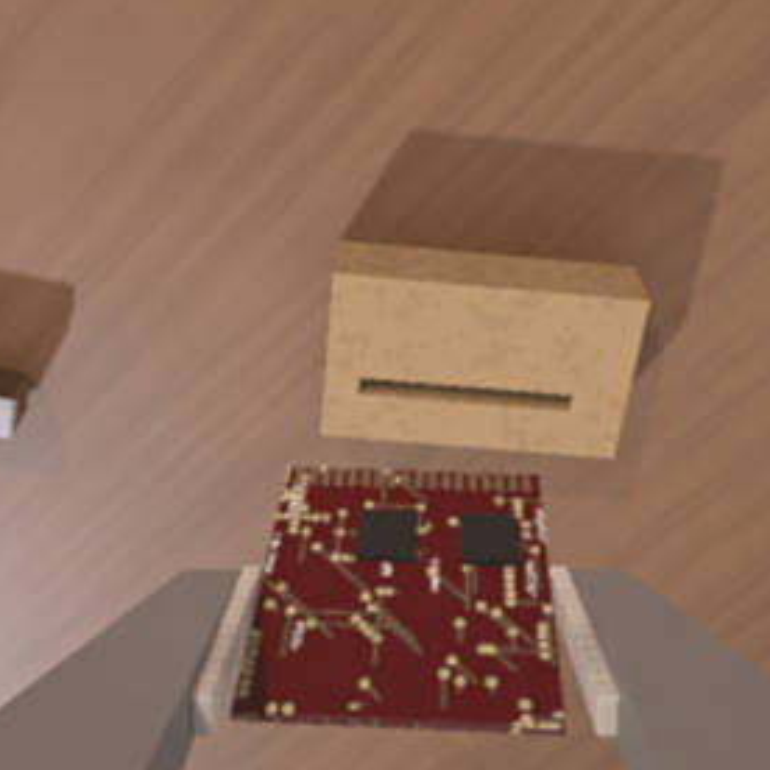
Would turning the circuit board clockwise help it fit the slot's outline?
Yes.
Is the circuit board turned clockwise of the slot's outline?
No.
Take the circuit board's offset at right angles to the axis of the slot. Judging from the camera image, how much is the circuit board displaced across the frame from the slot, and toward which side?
9.7 mm toward the left
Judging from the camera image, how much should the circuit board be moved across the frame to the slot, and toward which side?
9.7 mm toward the right
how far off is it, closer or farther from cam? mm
closer, 10.1 mm
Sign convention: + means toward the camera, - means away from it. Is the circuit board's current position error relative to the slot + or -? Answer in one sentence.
The error is +.
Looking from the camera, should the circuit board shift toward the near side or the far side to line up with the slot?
Far side
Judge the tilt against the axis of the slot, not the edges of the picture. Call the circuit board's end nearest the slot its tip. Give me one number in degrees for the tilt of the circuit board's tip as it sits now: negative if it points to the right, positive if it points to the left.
-3°
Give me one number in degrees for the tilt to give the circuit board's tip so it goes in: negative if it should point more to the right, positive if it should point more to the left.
+3°
